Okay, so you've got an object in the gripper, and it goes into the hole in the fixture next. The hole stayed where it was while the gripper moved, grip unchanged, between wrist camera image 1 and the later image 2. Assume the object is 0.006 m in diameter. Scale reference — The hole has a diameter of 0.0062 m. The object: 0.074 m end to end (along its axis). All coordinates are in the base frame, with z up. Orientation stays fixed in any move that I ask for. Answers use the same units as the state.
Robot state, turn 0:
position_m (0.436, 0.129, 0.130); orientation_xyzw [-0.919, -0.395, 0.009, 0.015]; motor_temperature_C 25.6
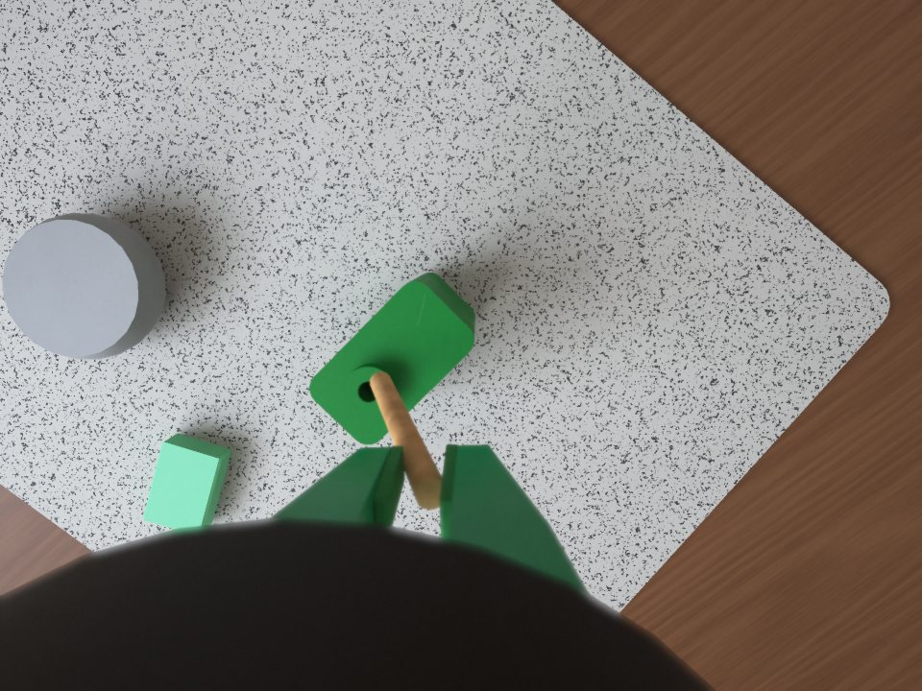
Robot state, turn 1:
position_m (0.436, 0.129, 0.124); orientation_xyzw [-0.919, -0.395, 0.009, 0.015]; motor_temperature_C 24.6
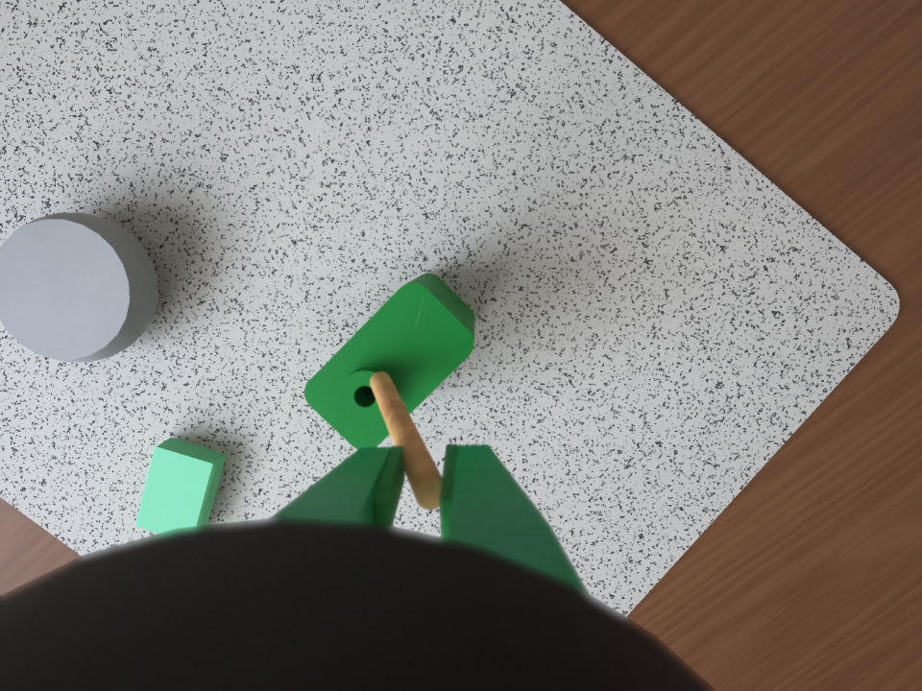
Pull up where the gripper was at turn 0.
(0.436, 0.129, 0.130)
